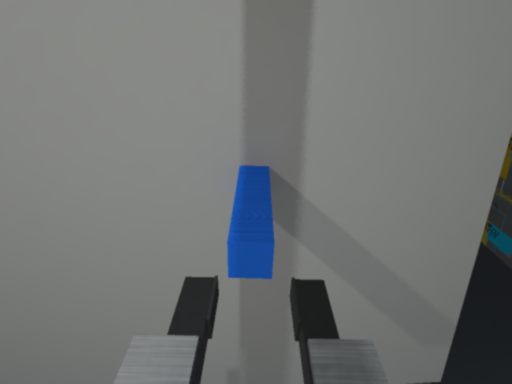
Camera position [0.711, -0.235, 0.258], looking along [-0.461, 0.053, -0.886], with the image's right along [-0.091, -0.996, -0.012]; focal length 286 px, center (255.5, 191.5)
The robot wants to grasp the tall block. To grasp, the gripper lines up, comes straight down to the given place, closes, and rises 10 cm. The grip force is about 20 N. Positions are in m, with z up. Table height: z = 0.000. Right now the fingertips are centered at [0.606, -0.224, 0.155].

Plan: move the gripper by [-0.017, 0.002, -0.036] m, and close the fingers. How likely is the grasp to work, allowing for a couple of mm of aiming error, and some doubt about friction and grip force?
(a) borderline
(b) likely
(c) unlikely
a

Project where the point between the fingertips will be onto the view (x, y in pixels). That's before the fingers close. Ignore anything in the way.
[255, 262]

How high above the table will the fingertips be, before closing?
0.119 m

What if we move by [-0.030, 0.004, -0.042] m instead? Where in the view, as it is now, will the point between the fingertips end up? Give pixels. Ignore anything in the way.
[253, 270]

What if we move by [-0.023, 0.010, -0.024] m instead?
[242, 284]

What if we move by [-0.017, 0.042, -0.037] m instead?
[192, 265]

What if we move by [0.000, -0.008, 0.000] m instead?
[270, 284]
